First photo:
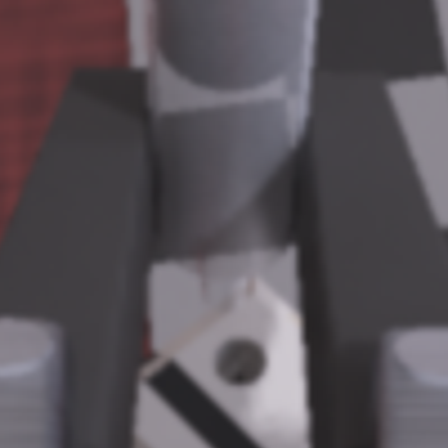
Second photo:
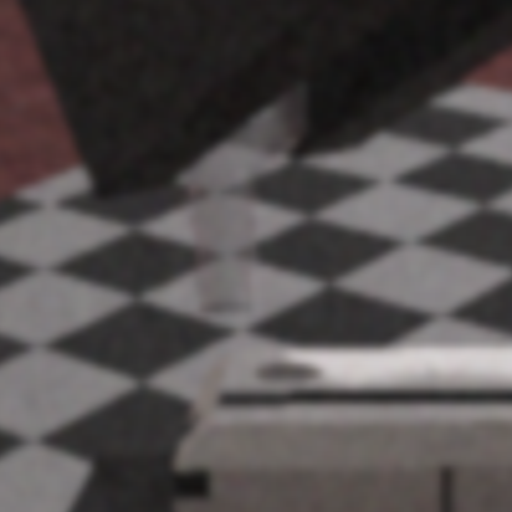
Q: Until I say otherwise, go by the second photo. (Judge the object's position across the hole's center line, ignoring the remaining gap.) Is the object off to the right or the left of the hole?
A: It's off to the left.
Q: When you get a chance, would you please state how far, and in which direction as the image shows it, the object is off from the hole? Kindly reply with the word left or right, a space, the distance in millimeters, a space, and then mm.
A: left 4 mm
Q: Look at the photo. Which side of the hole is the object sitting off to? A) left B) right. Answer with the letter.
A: A
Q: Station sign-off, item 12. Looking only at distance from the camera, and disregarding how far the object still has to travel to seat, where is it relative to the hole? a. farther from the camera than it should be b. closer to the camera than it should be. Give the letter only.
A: a
